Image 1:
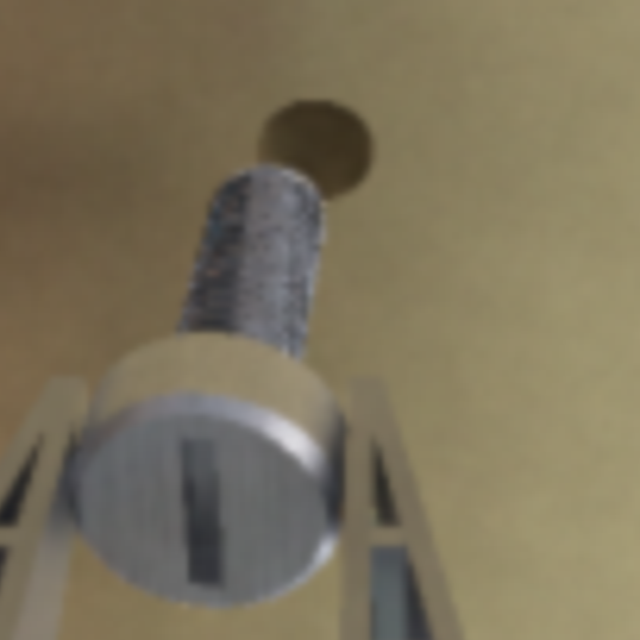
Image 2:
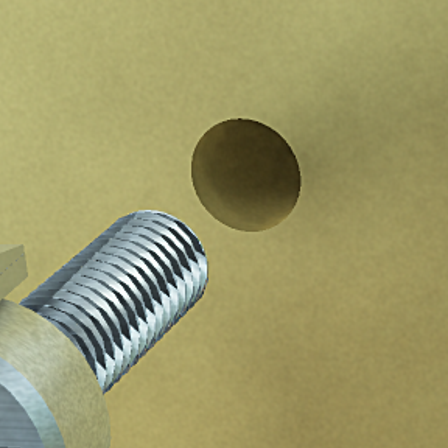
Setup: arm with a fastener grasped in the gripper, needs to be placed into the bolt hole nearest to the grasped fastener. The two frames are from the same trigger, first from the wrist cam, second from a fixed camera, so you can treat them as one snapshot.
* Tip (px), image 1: (268, 212)
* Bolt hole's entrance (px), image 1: (315, 151)
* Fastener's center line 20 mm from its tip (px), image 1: (243, 326)
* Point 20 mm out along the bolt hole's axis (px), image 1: (309, 250)
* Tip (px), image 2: (158, 260)
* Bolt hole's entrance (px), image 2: (245, 175)
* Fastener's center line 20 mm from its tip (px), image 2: (75, 336)
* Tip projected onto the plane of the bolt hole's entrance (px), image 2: (223, 212)
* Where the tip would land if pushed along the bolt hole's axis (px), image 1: (276, 126)
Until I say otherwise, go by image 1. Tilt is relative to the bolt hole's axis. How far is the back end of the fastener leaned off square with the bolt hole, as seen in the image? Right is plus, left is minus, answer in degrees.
-4°
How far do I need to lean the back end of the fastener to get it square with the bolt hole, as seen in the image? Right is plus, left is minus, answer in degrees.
4°
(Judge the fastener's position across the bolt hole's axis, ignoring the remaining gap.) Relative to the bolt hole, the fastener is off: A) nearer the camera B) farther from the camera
A
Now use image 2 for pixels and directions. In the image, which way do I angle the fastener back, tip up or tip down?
Tip down
